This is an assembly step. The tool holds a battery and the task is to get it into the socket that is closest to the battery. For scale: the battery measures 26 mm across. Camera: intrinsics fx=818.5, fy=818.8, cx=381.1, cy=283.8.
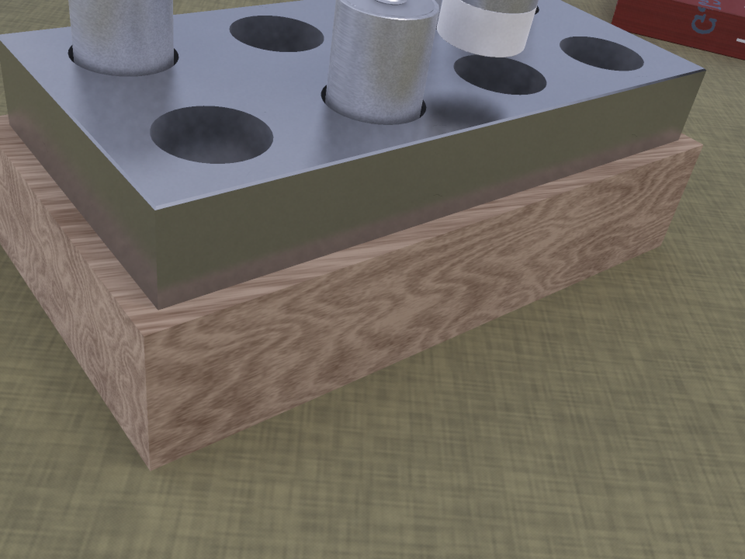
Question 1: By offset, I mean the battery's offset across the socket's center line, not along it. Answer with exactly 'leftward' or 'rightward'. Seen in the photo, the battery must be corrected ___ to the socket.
rightward
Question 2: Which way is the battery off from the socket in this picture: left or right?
left
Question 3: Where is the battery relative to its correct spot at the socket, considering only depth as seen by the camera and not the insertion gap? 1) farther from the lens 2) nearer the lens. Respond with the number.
2
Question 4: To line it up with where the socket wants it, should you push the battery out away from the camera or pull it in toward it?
Push out
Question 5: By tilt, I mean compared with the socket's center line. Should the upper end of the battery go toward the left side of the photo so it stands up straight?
Yes
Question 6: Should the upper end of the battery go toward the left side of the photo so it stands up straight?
Yes
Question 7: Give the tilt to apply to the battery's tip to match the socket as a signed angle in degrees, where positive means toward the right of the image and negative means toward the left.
+2°
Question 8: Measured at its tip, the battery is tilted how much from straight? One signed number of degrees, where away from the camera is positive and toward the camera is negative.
+3°
